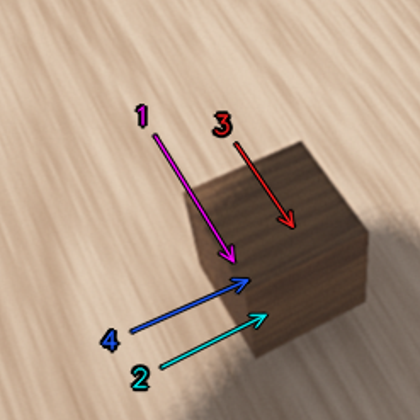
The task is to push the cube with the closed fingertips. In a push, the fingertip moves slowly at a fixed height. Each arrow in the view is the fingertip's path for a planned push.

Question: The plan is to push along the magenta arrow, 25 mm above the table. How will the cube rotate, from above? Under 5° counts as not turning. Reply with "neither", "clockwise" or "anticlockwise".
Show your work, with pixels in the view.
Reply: The push goes from (155, 135) to (233, 261).
In the view, it goes mostly down.
The center of mass is at (278, 249). Projected to the push's height, it's at (277, 243).
The push's line passes left of the center of mass.
Pushing down, left of the center of mass, turns it counterclockwise.
Answer: anticlockwise
